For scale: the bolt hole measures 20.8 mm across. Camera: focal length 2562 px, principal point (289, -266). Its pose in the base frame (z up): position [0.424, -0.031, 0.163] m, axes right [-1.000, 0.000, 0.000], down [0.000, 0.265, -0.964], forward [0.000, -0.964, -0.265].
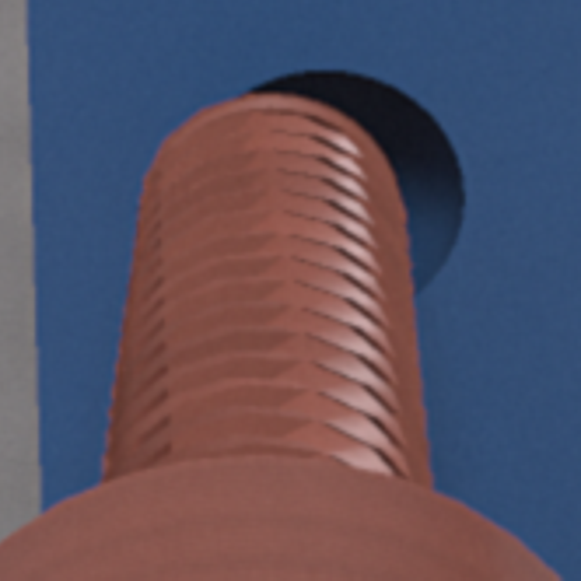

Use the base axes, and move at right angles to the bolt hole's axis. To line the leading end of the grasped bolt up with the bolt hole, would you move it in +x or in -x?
-x

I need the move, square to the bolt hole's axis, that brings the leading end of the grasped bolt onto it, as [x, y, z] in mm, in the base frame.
[-4.0, 0.0, 0.9]

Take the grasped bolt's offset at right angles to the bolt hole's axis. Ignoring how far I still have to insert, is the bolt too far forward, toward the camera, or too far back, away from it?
It's too far back.

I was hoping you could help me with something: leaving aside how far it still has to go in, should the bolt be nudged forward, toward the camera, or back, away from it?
forward

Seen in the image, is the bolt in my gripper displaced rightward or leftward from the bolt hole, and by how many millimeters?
Leftward, 4.0 mm

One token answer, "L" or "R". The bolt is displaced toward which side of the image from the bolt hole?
L

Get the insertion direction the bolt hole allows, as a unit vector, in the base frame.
[0.00, -1.00, 0.00]

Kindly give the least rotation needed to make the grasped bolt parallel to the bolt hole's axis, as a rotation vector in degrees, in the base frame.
[0, 0, 0]

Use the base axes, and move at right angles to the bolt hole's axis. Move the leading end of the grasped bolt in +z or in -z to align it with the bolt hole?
+z

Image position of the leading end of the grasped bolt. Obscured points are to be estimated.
(270, 211)

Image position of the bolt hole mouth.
(324, 200)

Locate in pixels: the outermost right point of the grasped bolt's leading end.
(392, 211)

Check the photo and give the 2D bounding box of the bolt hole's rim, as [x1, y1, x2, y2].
[185, 70, 464, 325]

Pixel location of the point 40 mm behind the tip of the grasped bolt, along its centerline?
(265, 513)

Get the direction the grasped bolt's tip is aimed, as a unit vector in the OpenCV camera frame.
[0.00, -0.27, 0.96]

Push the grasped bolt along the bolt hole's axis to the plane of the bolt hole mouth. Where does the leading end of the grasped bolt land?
(270, 211)
